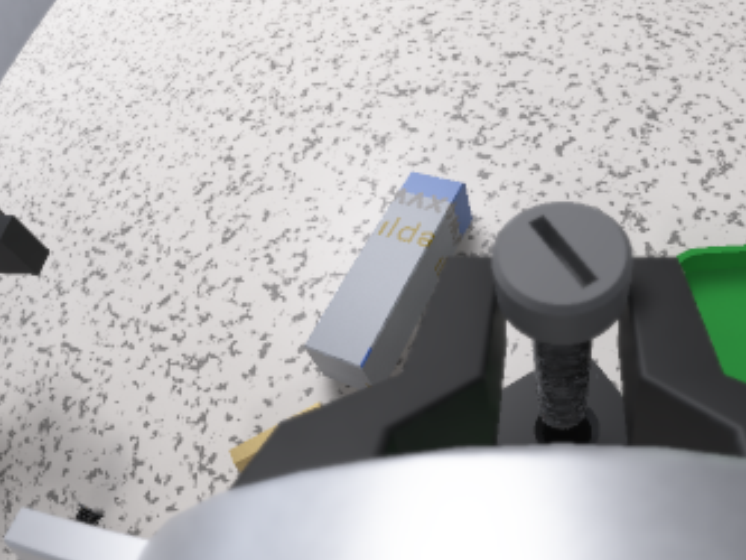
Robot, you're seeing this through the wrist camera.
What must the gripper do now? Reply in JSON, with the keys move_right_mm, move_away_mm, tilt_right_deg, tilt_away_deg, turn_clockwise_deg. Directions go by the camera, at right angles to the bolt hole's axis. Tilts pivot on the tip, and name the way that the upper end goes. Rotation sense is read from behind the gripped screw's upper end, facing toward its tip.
{"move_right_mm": 0.7, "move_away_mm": -0.8, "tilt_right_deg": -2, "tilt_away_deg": 1, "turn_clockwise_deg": 0}
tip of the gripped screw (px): (562, 407)
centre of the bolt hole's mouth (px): (567, 429)
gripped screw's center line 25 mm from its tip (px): (562, 348)
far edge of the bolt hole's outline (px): (565, 406)
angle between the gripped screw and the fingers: 69°
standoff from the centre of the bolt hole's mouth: 10.0 mm
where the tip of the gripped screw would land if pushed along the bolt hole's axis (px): (563, 425)
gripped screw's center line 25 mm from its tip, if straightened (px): (557, 347)
